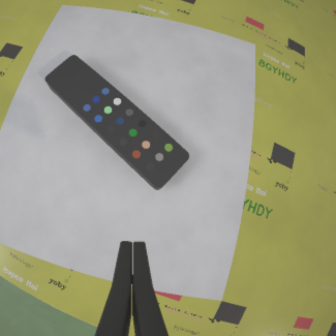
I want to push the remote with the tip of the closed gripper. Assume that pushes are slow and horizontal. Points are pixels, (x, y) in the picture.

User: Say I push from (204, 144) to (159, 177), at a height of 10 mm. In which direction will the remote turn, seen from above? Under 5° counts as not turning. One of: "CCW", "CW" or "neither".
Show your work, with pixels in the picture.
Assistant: In the picture, it goes mostly left.
The center of mass is at (111, 116).
The push's line passes below the center of mass.
Pushing left, below the center of mass, turns it clockwise.
Answer: CW
